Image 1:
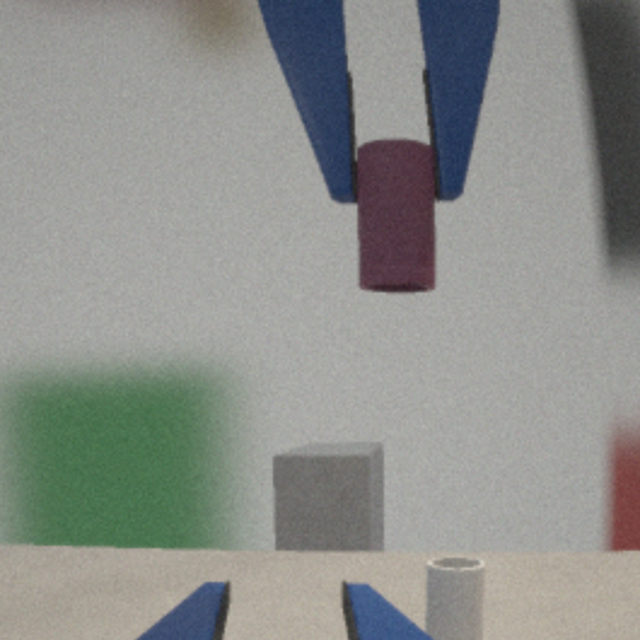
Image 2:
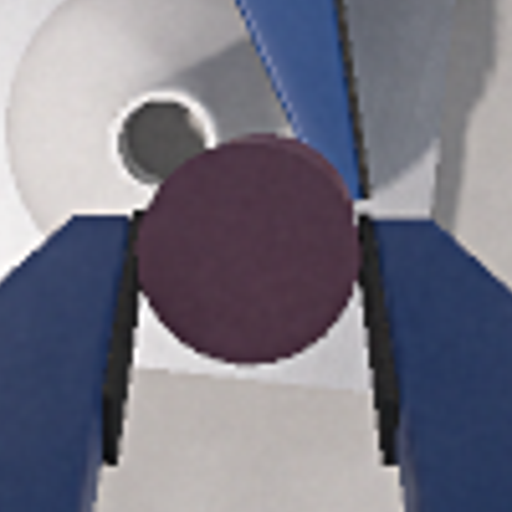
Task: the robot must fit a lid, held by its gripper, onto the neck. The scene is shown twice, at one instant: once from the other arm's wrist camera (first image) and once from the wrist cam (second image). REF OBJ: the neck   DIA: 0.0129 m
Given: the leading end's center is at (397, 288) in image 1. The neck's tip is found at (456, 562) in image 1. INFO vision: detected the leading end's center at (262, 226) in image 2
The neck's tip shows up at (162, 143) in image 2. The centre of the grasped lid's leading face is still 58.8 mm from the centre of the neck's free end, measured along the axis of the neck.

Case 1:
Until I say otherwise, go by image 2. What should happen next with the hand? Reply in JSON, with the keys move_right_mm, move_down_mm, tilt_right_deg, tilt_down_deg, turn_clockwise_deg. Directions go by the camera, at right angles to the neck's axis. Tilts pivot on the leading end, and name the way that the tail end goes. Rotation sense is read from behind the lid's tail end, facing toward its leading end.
{"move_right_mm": -11.6, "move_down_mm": -4.6, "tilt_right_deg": 2, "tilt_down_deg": 1, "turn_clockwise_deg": 0}
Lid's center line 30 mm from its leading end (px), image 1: (395, 156)
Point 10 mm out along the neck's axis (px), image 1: (457, 516)
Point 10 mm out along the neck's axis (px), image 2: (158, 147)
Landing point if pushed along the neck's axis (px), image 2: (260, 182)
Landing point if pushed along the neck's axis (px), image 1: (402, 558)
